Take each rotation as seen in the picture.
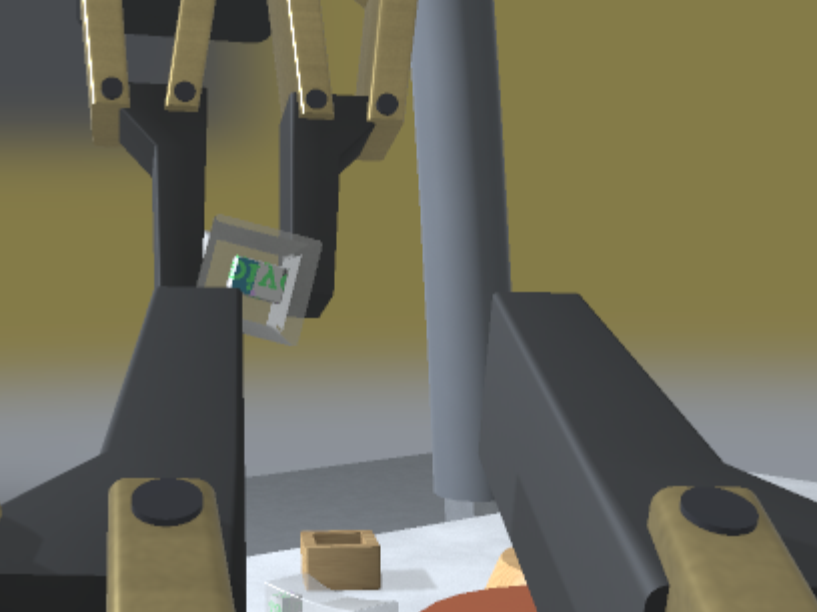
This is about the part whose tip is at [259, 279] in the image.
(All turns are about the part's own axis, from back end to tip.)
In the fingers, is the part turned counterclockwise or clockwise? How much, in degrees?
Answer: 12° clockwise
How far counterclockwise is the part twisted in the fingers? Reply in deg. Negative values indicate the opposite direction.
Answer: -12
